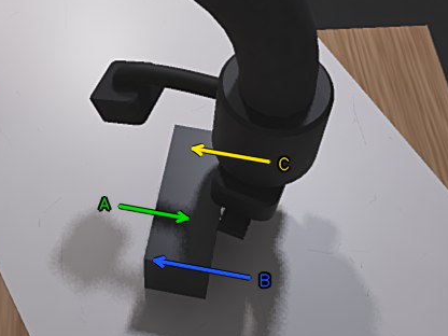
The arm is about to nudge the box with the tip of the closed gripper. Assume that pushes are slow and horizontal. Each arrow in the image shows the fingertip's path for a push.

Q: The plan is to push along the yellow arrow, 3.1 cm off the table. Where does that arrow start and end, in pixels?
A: From (268, 161) to (193, 148)

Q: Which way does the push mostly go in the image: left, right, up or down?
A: left

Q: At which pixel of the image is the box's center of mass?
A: (189, 209)

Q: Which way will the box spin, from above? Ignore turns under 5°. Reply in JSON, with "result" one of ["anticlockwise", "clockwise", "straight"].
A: {"result": "anticlockwise"}
